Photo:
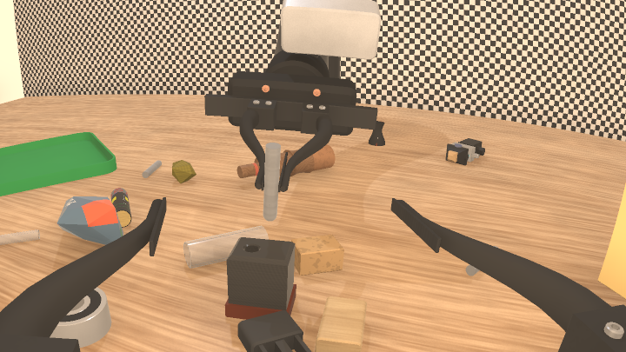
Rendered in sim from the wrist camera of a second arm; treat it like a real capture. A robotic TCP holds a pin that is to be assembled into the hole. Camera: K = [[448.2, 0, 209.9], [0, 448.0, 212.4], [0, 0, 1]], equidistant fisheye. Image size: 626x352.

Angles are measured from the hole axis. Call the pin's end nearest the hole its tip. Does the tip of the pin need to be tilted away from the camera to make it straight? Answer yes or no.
no

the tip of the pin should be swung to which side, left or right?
right

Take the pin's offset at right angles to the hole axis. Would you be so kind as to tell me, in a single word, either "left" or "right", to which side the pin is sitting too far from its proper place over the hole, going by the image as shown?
right

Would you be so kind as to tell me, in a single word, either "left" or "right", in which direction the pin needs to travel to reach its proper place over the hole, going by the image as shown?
left

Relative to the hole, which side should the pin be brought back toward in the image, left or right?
Left

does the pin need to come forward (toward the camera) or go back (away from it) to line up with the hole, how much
forward, 9.5 mm

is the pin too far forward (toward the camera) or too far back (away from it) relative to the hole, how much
too far back, 9.5 mm
